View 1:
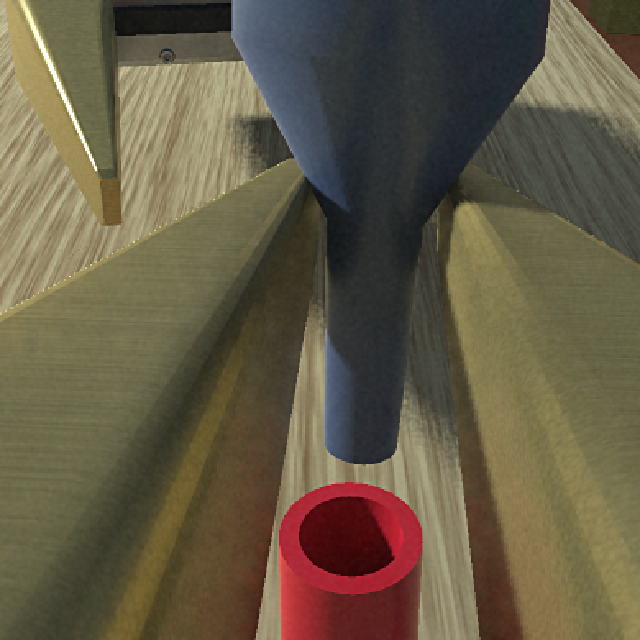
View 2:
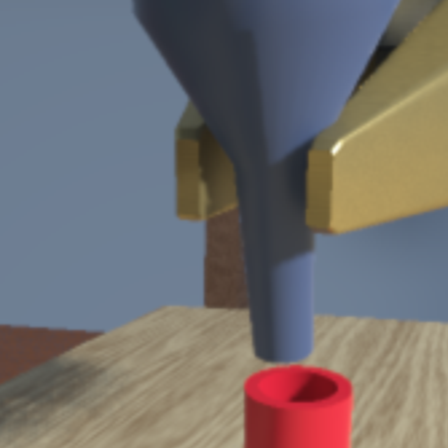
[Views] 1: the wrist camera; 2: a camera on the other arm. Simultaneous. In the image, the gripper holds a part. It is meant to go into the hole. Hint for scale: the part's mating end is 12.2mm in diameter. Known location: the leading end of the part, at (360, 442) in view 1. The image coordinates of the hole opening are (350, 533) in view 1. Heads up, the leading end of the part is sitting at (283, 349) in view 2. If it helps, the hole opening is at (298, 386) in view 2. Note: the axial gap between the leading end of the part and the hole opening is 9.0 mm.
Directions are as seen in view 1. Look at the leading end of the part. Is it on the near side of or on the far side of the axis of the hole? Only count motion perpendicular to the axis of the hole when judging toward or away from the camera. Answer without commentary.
Far side
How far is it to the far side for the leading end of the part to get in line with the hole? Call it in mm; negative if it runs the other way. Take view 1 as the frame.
-6
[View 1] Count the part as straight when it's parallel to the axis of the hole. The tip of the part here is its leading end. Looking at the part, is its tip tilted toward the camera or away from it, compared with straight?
toward
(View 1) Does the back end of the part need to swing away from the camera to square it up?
No
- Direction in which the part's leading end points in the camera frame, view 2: [0.08, 0.85, 0.52]
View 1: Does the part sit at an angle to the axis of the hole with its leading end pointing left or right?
Left
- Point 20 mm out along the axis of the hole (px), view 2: (302, 273)
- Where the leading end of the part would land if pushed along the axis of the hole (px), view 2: (281, 400)
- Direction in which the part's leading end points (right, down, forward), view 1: [-0.05, 0.97, 0.22]
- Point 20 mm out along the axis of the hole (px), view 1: (352, 402)
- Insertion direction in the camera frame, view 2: [0.00, 0.89, 0.46]
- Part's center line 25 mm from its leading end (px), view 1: (372, 266)
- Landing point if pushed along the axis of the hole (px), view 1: (359, 497)
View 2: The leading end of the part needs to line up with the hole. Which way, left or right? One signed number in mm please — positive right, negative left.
3
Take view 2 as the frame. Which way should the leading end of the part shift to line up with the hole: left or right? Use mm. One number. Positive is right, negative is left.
3
